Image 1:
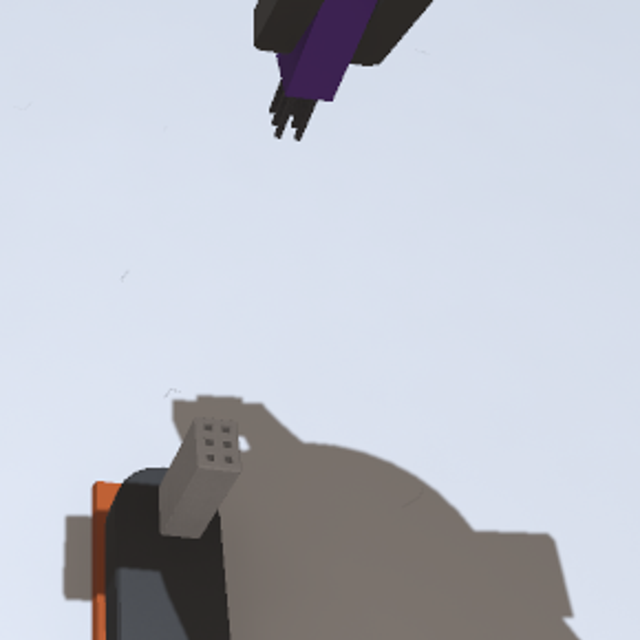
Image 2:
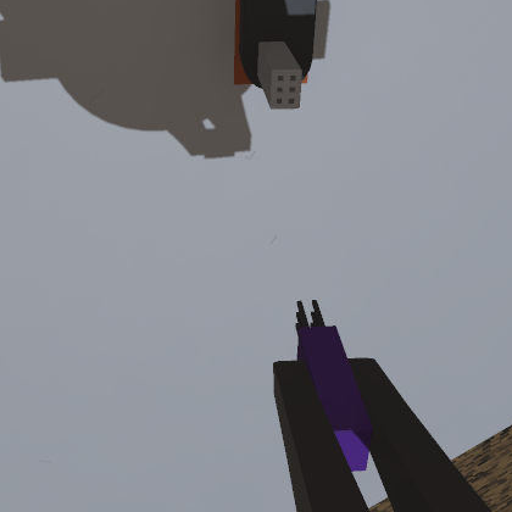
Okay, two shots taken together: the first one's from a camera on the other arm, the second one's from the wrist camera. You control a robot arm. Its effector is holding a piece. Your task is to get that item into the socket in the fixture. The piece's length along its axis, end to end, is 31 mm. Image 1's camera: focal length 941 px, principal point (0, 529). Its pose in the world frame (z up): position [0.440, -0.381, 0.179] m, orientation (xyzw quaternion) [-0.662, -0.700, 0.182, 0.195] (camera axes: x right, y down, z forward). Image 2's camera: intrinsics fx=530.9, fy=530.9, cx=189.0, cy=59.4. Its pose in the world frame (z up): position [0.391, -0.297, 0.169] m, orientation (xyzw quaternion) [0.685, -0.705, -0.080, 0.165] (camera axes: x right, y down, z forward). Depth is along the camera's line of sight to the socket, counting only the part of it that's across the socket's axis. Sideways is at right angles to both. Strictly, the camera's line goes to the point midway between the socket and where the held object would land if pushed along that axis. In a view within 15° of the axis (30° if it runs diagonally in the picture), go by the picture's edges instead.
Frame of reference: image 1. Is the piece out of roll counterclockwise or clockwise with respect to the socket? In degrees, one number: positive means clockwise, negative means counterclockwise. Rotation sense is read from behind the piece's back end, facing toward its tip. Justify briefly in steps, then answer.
Across its tip, its midline runs from (271, 123) to (297, 126)
Matched to the socket, that would run from (271, 123) to (297, 127)
So it's rolled about 1° counterclockwise
=> -1

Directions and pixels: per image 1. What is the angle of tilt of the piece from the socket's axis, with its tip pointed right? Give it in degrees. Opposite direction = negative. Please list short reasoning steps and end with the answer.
Tip at (284, 125)
20 mm back along its center line: (331, 10)
If it were straight, that would be at (334, 13)
The difference has a component of 4.4 px left
At about 6.43 px/mm, that's 4.4 / 6.43 = 0.7 mm
Its back end leans asin(0.7 / 20) = 2° that way, so its tip points right
=> +2

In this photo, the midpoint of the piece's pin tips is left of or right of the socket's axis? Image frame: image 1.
left

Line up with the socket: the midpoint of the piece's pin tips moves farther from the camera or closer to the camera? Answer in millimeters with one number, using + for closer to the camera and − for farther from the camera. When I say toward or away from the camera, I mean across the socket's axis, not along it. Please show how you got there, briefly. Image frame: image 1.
Image 1: tip at (284, 125), socket at (218, 442)
Image 2: tip at (305, 313), socket at (286, 90)
Let g be the gap along the axis, d the offset away from image 1's camera, and s the offset to the right in image 1
s ≈ -15.0 mm
In image 1 it looks 53.3 mm out along the axis: 0.66 g + 0.75 d + 0.05 s = 53.3
In image 2 it looks -18.8 mm across the axis (right is positive): -0.77 d - 0.64 s = -18.8
Solving: g = 40.0 mm, d = 36.9 mm
=> +36.9

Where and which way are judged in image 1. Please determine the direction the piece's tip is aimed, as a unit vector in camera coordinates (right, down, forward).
[-0.11, 0.54, 0.84]

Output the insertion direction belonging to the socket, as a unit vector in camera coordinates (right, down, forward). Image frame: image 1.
[-0.13, 0.50, 0.85]

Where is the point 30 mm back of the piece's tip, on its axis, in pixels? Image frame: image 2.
(346, 447)

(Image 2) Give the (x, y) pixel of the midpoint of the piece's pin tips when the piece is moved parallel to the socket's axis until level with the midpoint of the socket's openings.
(275, 209)

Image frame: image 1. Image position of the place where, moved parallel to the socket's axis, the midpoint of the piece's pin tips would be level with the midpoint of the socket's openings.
(209, 291)
